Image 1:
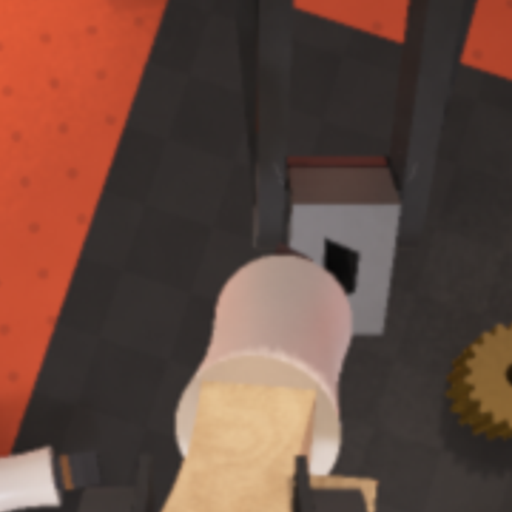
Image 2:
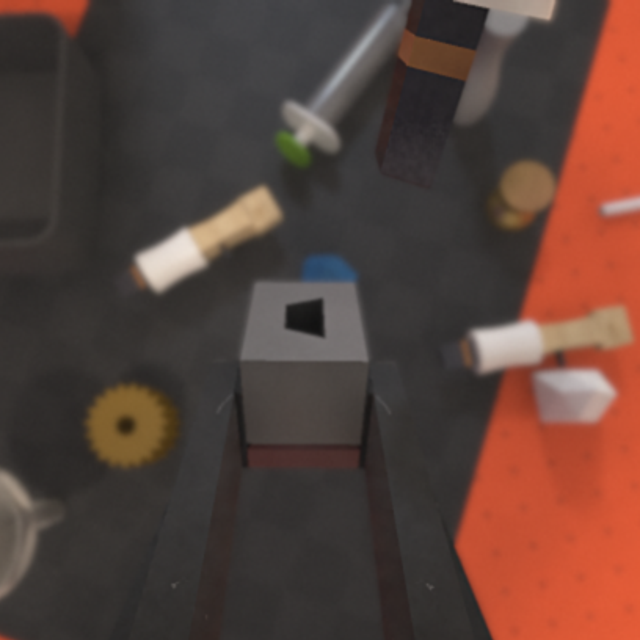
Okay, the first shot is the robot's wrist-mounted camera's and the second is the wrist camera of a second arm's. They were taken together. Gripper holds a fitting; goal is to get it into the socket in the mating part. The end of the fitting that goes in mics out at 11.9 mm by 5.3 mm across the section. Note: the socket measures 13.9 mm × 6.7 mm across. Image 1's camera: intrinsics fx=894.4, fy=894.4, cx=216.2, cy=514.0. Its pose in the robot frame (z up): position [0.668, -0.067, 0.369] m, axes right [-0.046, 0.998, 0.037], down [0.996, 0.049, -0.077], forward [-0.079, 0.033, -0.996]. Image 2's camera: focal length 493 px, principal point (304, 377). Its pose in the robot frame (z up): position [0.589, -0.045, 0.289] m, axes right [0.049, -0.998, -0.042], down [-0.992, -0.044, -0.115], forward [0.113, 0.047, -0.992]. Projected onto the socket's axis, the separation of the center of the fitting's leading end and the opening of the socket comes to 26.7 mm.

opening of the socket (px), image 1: (339, 272)
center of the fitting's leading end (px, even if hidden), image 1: (294, 279)
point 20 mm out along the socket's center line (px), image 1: (350, 329)
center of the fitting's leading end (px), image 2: (398, 168)
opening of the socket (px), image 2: (304, 316)
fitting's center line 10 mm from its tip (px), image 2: (426, 68)
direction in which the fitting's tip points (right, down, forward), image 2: [-0.16, 0.75, 0.64]
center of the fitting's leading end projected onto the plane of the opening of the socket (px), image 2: (376, 359)
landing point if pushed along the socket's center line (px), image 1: (285, 206)
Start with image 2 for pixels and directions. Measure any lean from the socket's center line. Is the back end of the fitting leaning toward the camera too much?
Yes
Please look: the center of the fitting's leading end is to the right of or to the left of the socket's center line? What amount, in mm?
12 mm right
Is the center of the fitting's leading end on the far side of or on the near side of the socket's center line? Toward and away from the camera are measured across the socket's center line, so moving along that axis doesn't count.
near side
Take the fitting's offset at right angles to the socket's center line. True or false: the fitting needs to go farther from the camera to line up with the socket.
True
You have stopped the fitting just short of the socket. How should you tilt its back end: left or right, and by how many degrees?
Left, 9°
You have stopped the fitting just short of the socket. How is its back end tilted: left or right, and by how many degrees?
Right, 9°
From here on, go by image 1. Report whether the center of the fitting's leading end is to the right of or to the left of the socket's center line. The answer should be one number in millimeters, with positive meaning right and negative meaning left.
-8
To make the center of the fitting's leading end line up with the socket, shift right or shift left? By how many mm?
8 mm right
